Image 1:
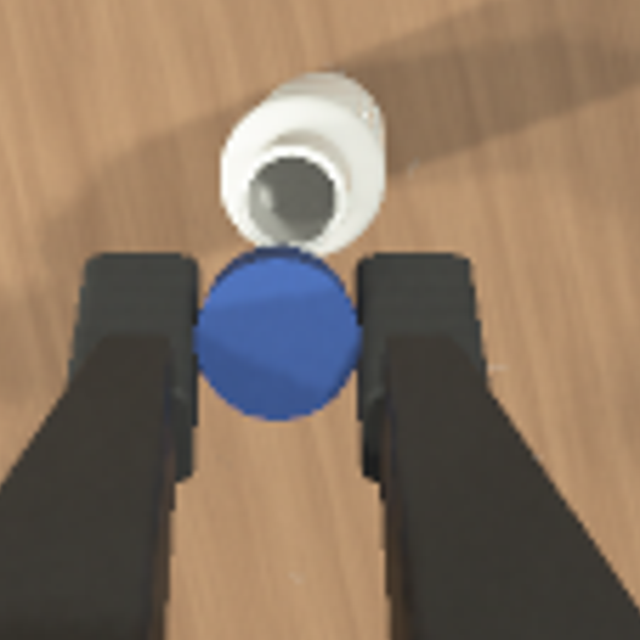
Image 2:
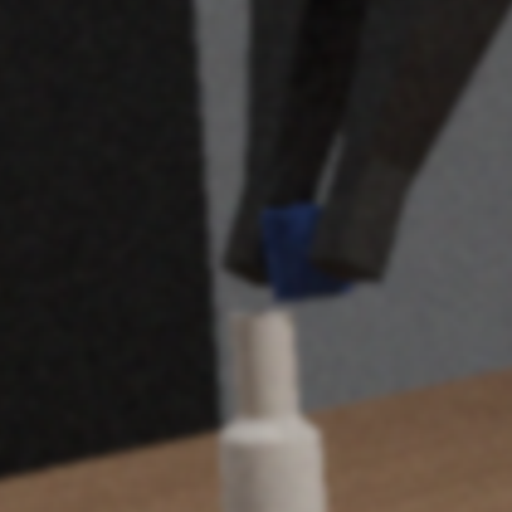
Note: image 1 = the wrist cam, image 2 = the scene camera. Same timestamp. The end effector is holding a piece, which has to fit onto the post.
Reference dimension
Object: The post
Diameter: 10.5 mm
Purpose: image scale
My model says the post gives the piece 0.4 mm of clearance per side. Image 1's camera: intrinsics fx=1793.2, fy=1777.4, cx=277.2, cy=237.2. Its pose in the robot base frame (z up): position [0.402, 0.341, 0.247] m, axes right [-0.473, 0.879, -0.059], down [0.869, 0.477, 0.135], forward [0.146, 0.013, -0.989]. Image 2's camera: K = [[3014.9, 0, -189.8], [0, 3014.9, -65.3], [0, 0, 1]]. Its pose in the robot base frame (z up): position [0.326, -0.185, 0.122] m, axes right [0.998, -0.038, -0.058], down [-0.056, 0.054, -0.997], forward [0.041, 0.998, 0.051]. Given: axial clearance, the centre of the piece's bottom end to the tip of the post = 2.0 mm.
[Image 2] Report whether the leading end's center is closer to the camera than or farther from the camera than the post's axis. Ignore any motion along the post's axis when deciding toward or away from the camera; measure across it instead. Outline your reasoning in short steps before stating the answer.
Leading end at (313, 297), post at (260, 313)
Gap along the axis ≈ 2.0 mm
Pushed straight on, it lands at (314, 308)
Its miss has a component of 2.8 px farther from the camera
Scale that way ≈ 0.46 px/mm
Offset = 2.8 / 0.46 = 6.1 mm
So: farther
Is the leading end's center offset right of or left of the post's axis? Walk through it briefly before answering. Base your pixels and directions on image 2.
Leading end at (313, 297), post at (260, 313)
Gap along the axis ≈ 2.0 mm
Pushed straight on, it lands at (314, 308)
Its miss has a component of 53.6 px right
Scale that way ≈ 5.75 px/mm
Offset = 53.6 / 5.75 = 9.3 mm
So: right
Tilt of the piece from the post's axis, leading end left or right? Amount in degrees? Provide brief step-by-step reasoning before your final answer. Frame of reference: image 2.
Leading end at (313, 297)
10 mm back along its center line: (305, 241)
If it were straight, that would be at (309, 240)
The difference has a component of 4.7 px left
At about 5.73 px/mm, that's 4.7 / 5.73 = 0.8 mm
Its rear end leans asin(0.8 / 10) = 5° that way, so its leading end points right
So: 5° right
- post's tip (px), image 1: (291, 200)
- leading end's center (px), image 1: (277, 318)
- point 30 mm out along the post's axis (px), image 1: (272, 243)
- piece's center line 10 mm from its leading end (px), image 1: (277, 331)
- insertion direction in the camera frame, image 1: [0.06, -0.13, 0.99]
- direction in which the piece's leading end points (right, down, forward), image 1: [0.00, -0.08, 1.00]
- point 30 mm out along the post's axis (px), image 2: (249, 142)
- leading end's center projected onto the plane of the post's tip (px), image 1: (278, 314)
